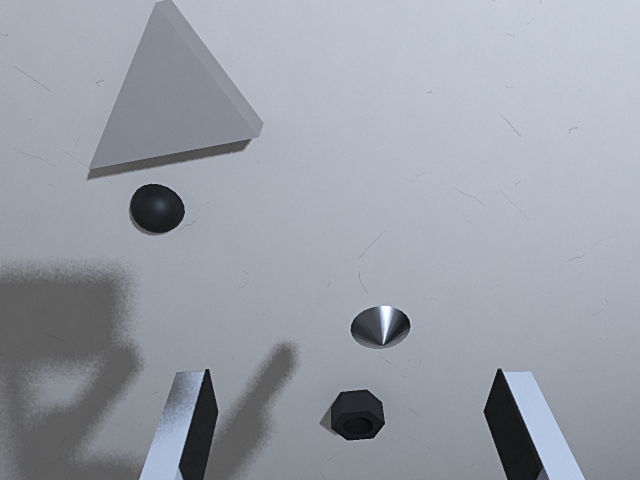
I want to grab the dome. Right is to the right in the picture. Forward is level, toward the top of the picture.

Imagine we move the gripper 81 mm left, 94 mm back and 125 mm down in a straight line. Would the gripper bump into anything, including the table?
No
